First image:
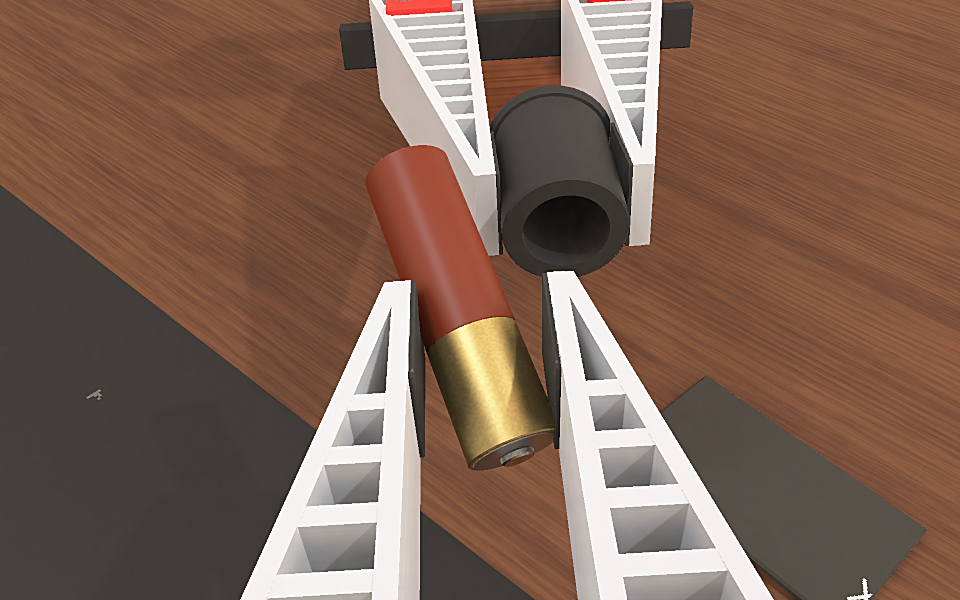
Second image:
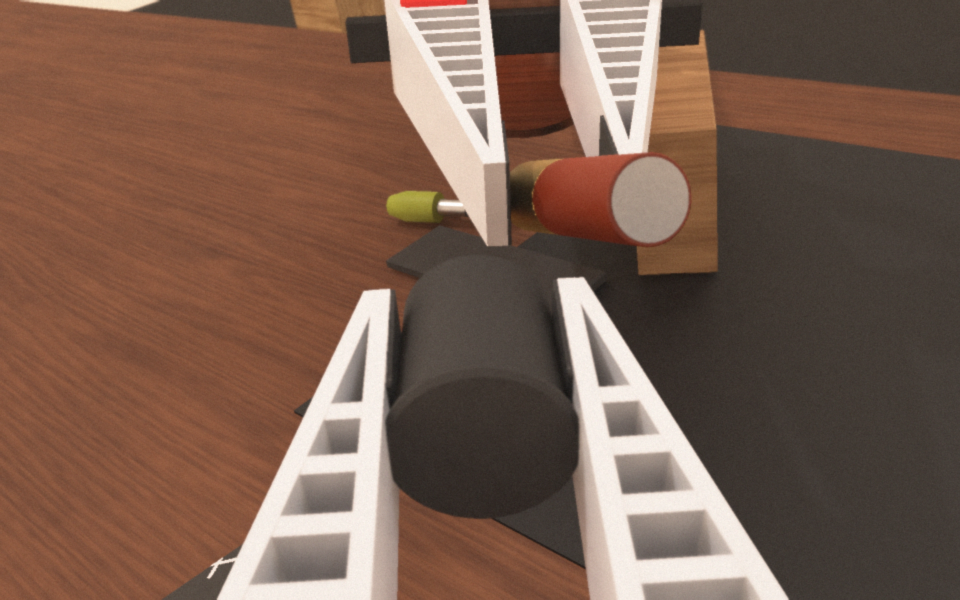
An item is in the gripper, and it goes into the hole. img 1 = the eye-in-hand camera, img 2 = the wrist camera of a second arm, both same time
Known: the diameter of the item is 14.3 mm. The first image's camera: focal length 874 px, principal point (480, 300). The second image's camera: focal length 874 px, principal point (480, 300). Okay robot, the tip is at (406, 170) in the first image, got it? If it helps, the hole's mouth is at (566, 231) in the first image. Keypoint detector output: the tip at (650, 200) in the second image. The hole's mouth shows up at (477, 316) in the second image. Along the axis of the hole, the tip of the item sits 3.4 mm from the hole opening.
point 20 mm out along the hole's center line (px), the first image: (580, 306)
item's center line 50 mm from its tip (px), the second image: (533, 196)
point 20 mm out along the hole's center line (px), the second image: (474, 253)
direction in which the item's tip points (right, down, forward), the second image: [0.29, 0.12, -0.95]
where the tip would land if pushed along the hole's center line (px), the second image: (655, 210)
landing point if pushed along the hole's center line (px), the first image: (406, 159)

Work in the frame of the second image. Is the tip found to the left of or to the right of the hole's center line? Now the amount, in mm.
right, 30 mm

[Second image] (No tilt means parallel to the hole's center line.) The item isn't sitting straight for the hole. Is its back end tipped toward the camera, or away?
Away

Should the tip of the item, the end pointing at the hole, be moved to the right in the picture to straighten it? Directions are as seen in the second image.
No

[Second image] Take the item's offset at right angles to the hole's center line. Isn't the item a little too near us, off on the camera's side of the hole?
Yes

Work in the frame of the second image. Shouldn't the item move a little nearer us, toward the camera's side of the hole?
No

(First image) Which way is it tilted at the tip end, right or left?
left

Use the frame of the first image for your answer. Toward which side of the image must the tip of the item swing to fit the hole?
Right

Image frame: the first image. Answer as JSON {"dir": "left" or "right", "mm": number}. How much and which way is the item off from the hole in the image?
{"dir": "left", "mm": 27}

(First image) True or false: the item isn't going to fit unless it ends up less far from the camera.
False

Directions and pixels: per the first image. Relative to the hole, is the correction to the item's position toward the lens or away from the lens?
Away from the lens
